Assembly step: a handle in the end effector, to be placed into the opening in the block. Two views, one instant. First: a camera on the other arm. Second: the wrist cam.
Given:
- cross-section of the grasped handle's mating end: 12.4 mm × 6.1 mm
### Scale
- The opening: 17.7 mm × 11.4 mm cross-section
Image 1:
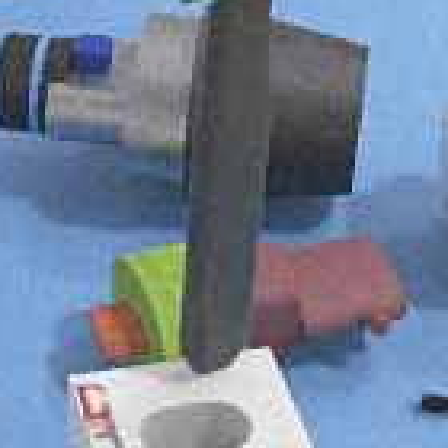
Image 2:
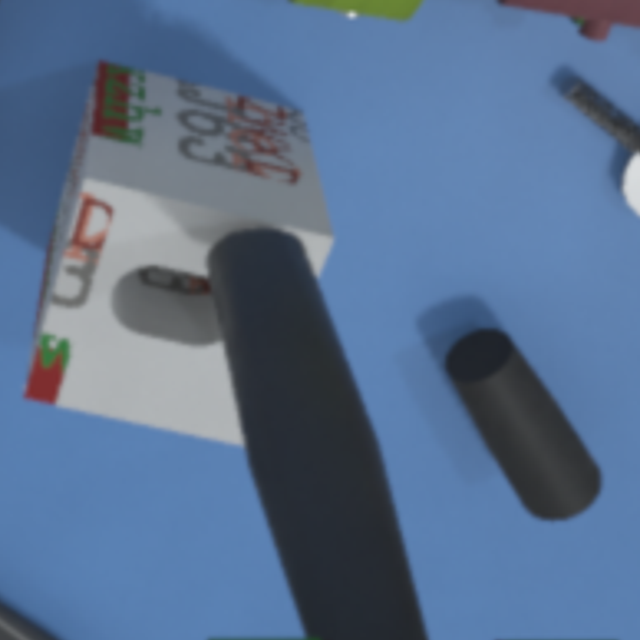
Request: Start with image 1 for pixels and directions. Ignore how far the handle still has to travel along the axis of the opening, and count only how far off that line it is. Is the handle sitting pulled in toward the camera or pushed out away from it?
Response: Pushed out away from the camera, 14.2 mm.
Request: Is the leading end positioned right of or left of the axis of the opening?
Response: Right
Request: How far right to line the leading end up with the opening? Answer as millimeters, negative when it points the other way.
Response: -1.9
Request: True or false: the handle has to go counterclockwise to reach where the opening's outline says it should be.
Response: False.
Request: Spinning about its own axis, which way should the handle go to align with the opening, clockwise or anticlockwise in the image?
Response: It should go clockwise.
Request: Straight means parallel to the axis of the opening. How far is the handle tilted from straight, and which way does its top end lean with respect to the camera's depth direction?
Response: 6.2 degrees, top end away from the camera
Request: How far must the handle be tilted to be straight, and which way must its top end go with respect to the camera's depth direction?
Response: 6.2 degrees, top end toward the camera
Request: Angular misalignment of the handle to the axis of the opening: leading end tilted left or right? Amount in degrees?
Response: Left, 0.4 deg
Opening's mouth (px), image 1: [195, 429]
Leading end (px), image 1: [212, 364]
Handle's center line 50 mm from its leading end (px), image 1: [235, 84]
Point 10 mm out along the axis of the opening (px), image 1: [198, 382]
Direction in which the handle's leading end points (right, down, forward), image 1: [-0.05, 0.72, 0.70]
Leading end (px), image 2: [251, 241]
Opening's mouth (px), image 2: [176, 306]
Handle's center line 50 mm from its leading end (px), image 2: [331, 515]
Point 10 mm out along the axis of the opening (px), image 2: [177, 355]
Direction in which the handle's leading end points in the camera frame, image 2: [-0.05, -0.40, 0.91]
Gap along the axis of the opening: 0.8 mm
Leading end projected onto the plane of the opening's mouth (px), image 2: [250, 238]
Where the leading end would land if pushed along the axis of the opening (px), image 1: [212, 367]
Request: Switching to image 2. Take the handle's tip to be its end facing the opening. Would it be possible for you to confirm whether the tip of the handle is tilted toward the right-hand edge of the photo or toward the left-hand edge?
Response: It is tilted toward the left-hand edge.
